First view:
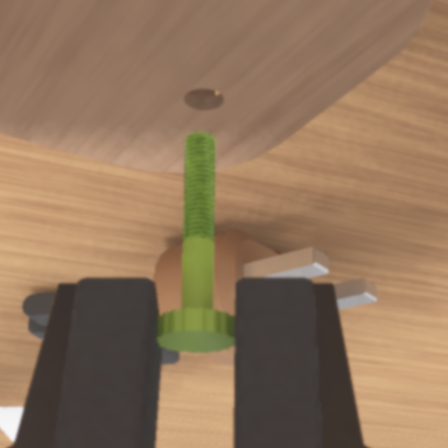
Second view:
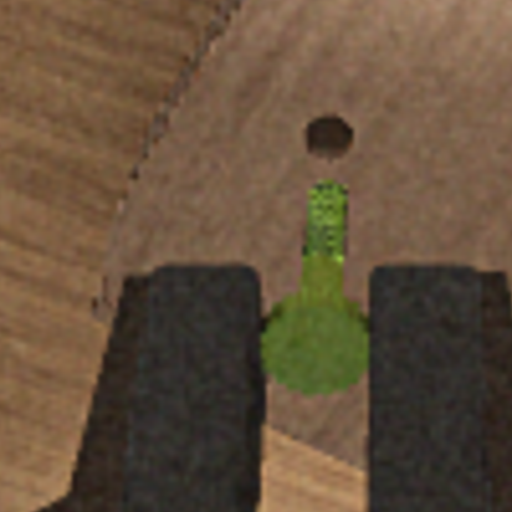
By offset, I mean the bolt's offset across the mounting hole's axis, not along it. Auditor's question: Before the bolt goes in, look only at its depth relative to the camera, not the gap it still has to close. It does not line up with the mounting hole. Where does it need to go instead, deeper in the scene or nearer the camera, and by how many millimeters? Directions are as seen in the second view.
Nearer the camera, 3 mm

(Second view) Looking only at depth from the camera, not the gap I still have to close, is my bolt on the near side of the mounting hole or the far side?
It's on the far side.

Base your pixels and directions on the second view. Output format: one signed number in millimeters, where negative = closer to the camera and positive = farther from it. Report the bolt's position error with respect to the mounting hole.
3
